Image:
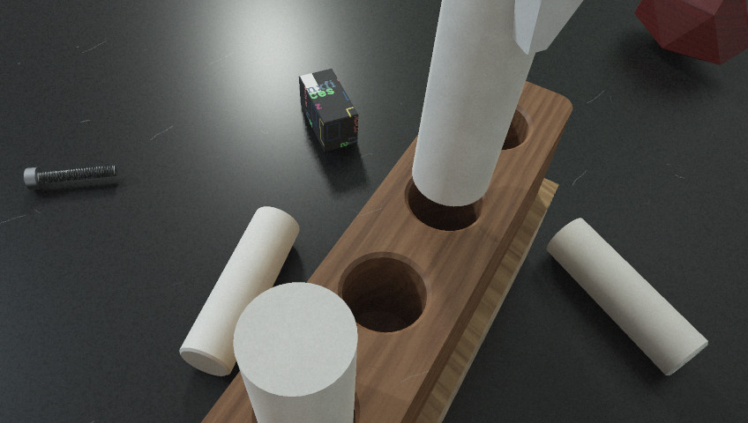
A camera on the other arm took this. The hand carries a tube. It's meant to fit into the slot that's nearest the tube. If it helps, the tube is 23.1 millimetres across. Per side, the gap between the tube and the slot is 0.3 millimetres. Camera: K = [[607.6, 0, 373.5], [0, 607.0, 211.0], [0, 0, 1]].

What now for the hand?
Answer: It's lined up and straight, so push it straight in.

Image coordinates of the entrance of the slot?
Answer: x=446, y=197

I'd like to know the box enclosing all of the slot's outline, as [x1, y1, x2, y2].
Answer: [408, 168, 484, 228]

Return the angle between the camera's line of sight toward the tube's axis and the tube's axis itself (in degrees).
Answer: 40

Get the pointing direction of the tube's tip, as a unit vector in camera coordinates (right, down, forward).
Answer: [-0.06, 0.57, 0.82]

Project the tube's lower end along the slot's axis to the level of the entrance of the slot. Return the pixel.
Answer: x=445, y=197
